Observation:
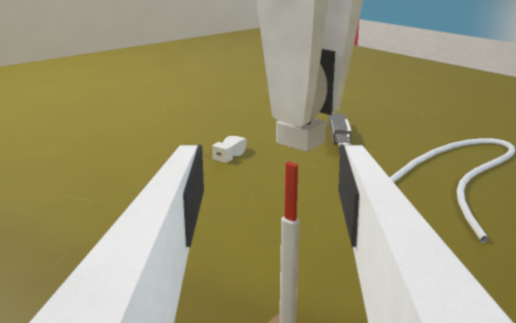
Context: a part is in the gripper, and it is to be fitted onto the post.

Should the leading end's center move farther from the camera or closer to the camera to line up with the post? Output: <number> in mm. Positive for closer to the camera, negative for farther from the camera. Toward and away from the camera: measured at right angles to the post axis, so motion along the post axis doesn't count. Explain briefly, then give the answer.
Leading end at (300,142), post at (291,163)
Gap along the axis ≈ 10.1 mm
Pushed straight on, it lands at (300,162)
Its miss has a component of 1.4 px farther from the camera
Scale that way ≈ 0.9 px/mm
Offset = 1.4 / 0.9 = 1.6 mm
Answer: 1.6
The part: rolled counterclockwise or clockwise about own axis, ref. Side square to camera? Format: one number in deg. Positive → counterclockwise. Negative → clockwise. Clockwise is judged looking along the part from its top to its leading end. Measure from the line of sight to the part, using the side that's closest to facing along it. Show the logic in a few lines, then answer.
Across its leading end, its midline runs from (285,137) to (316,147)
Square to the camera, that would run from (281,142) to (320,142)
So it's rolled about 36° clockwise
Answer: -36
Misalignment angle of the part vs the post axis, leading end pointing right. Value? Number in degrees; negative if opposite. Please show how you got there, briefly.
Leading end at (300,142)
10 mm back along its center line: (301,121)
If it were straight, that would be at (301,121)
The difference has a component of 0.3 px left
At about 2.22 px/mm, that's 0.3 / 2.22 = 0.1 mm
Its top leans asin(0.1 / 10) = 1° that way, so its leading end points right
Answer: 1
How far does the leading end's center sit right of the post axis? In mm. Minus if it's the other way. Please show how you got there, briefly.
Leading end at (300,142), post at (291,163)
Gap along the axis ≈ 10.1 mm
Pushed straight on, it lands at (300,162)
Its miss has a component of 8.4 px right
Scale that way ≈ 2.17 px/mm
Offset = 8.4 / 2.17 = 3.9 mm
Answer: 3.9
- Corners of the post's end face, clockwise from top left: (284,163), (288,160), (299,164), (294,166)
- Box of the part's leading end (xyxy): [275, 133, 326, 152]
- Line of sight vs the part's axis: 68°
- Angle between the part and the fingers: 1°
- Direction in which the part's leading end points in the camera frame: [0.00, 0.96, 0.28]
